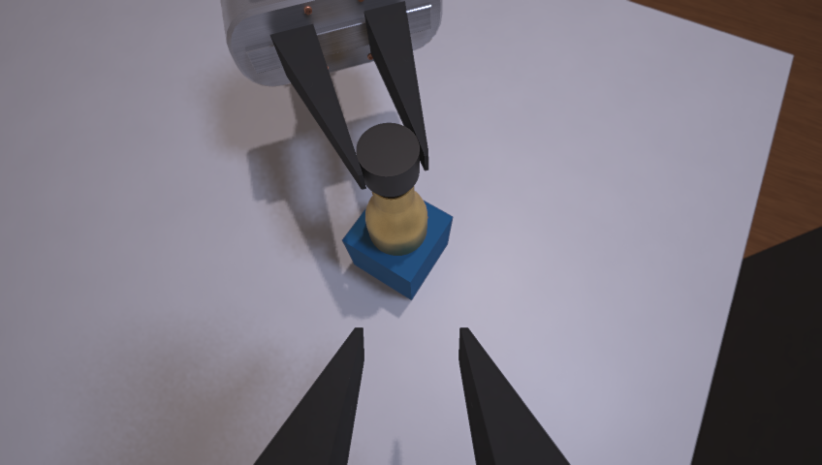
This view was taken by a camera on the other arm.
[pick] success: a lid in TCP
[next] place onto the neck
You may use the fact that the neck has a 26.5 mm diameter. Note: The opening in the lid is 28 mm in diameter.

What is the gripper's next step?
It's lined up and straight, so slide it straight on.
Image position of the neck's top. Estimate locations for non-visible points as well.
(391,179)
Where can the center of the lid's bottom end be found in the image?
(390,171)
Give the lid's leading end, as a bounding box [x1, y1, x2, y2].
[361, 147, 419, 196]
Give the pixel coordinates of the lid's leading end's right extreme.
(419,167)
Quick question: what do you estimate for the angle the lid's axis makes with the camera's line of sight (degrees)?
31°
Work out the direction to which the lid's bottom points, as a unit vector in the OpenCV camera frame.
[0.02, 0.38, 0.93]
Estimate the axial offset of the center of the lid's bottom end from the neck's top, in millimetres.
9.4 mm
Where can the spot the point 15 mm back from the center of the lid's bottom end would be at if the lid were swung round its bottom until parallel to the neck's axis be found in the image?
(388,156)
